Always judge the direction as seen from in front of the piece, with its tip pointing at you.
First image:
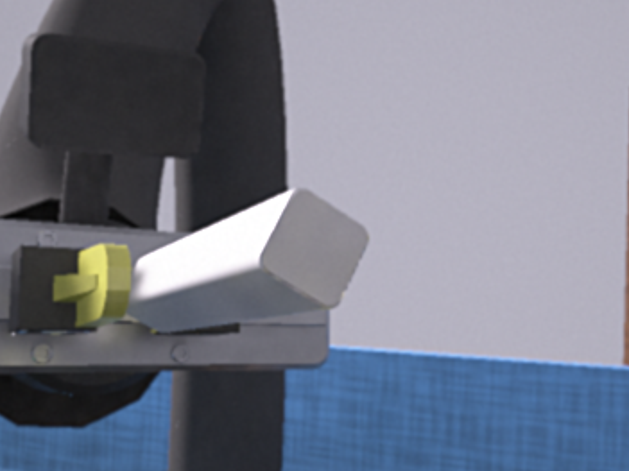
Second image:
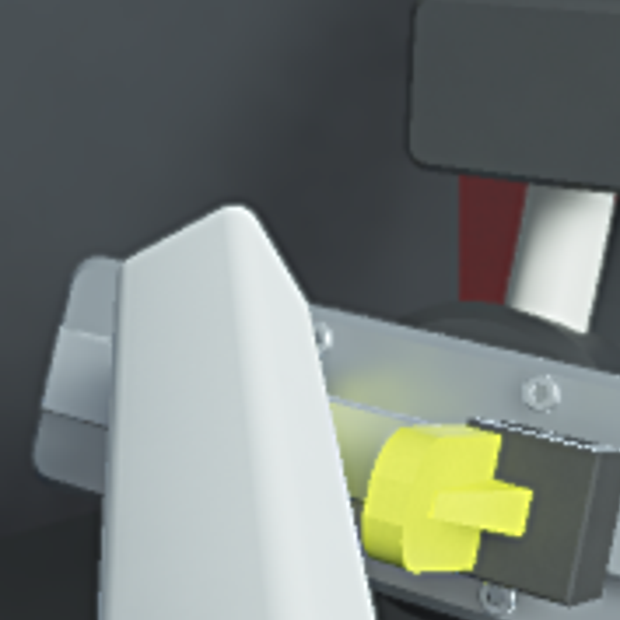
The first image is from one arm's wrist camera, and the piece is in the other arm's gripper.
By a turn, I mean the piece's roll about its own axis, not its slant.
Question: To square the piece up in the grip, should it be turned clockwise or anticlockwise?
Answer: Anticlockwise

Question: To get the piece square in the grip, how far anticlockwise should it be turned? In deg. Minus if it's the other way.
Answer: 27
